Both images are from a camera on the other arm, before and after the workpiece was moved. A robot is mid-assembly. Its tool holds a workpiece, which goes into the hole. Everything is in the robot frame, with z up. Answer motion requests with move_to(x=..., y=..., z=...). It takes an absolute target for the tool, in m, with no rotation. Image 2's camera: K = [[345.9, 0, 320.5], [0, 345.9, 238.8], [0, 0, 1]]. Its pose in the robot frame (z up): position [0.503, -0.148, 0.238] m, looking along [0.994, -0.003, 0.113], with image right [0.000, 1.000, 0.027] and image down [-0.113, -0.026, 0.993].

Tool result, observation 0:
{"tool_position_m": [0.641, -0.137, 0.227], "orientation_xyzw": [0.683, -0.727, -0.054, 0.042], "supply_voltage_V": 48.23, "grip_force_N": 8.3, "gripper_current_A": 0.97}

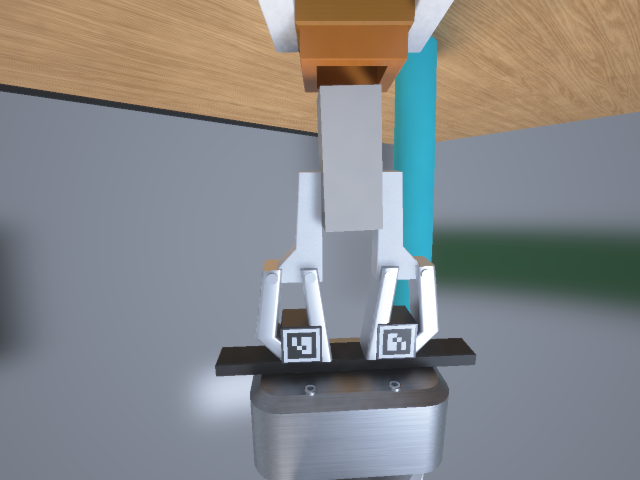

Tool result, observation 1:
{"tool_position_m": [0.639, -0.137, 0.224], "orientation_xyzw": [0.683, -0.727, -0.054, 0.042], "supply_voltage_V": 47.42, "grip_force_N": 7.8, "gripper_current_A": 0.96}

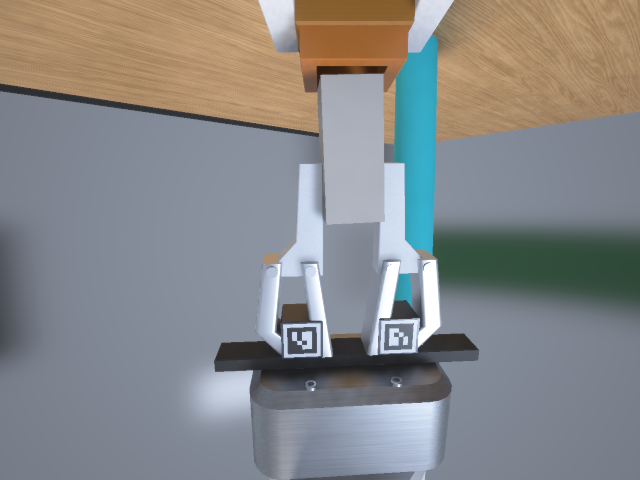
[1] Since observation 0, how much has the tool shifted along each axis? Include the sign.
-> [-0.002, 0.000, -0.003]
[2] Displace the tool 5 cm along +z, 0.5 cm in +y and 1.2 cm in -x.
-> move_to(x=0.627, y=-0.132, z=0.274)
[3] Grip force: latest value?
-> 7.8 N
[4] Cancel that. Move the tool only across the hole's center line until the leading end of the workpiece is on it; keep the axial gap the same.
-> move_to(x=0.639, y=-0.136, z=0.224)
